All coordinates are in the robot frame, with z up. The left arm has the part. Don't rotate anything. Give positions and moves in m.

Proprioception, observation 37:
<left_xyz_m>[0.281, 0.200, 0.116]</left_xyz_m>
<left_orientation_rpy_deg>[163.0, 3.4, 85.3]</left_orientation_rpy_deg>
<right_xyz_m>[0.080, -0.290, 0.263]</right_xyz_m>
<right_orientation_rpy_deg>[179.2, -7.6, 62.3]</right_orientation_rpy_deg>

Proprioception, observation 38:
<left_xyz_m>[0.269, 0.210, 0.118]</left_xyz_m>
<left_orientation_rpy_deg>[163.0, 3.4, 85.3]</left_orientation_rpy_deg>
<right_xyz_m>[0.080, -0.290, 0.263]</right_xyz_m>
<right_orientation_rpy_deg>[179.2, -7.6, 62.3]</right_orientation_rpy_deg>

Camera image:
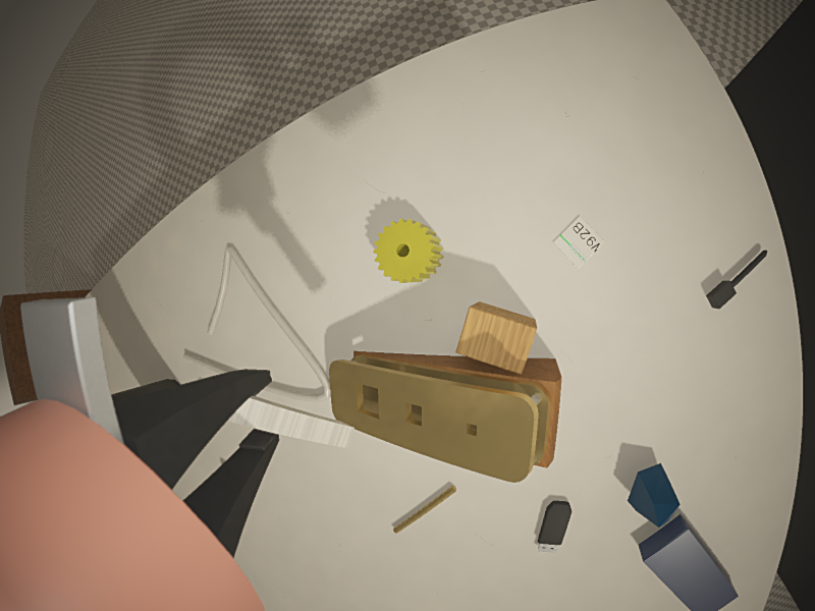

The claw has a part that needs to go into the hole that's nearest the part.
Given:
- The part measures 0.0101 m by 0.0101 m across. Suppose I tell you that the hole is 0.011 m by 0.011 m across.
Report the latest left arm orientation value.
[163.0, 3.4, 85.3]

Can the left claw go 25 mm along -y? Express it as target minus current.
[0.000, -0.025, 0.000]
